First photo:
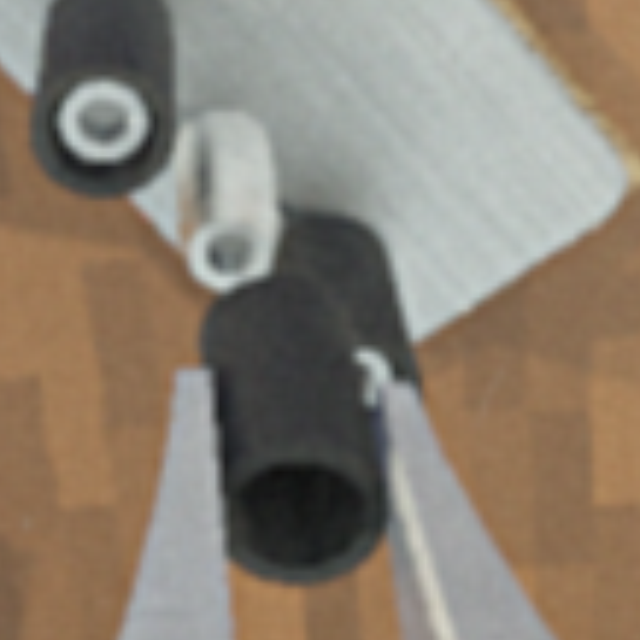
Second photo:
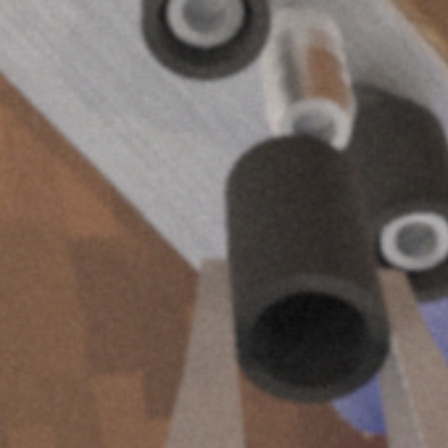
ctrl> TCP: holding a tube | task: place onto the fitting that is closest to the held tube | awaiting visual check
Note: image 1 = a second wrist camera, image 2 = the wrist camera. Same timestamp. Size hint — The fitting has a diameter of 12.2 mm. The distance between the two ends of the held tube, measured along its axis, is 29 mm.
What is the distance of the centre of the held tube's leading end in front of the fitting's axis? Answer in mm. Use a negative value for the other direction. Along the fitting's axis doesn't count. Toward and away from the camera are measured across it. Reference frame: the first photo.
-1.0
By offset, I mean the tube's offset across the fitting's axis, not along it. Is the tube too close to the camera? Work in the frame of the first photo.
No.
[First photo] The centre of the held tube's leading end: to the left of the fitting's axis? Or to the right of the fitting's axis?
Right
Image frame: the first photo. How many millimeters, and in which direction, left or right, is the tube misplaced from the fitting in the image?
4.0 mm, right
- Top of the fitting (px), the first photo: (230, 254)
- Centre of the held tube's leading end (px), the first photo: (275, 338)
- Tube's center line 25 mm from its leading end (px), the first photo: (294, 485)
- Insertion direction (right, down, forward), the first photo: [0.07, -0.41, 0.91]
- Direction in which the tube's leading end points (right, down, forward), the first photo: [0.06, -0.41, 0.91]
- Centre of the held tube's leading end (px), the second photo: (292, 191)
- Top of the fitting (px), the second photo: (314, 129)
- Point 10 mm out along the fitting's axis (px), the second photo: (320, 168)
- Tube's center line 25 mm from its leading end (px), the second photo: (307, 314)
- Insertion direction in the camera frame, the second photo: [0.07, -0.41, 0.91]
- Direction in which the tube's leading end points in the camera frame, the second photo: [0.08, -0.41, 0.91]
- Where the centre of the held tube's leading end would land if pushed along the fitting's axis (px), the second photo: (283, 125)
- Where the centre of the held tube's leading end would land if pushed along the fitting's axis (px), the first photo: (265, 259)
